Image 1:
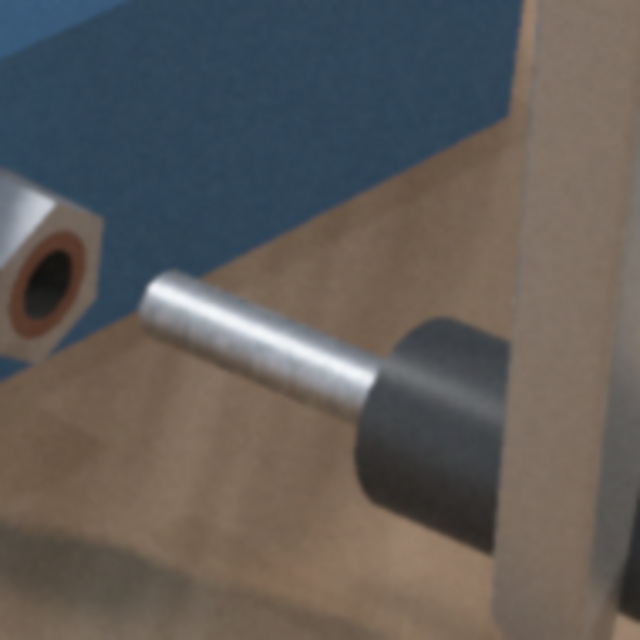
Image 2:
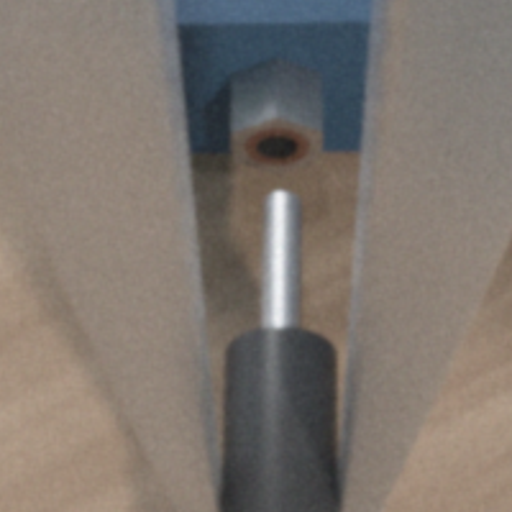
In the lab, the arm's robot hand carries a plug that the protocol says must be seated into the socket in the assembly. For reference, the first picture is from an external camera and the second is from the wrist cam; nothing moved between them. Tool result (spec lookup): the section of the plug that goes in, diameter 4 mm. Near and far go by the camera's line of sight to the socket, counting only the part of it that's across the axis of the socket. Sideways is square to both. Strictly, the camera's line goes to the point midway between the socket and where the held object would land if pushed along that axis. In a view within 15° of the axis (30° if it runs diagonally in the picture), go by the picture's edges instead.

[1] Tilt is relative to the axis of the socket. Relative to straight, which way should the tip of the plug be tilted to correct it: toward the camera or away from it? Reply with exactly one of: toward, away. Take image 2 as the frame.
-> toward

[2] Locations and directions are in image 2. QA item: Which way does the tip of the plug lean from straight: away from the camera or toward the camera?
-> The tip leans 4° away from the camera.

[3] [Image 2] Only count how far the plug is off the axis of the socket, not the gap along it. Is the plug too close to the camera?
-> Yes.
